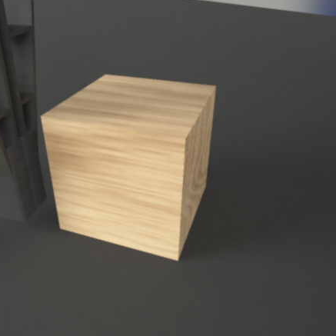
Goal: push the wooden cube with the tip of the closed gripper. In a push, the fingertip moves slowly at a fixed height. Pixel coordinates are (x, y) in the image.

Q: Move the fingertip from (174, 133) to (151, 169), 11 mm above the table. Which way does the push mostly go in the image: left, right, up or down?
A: down

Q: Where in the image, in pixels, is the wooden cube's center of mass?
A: (137, 157)

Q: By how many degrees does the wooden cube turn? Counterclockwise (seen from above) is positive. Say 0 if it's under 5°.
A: 0
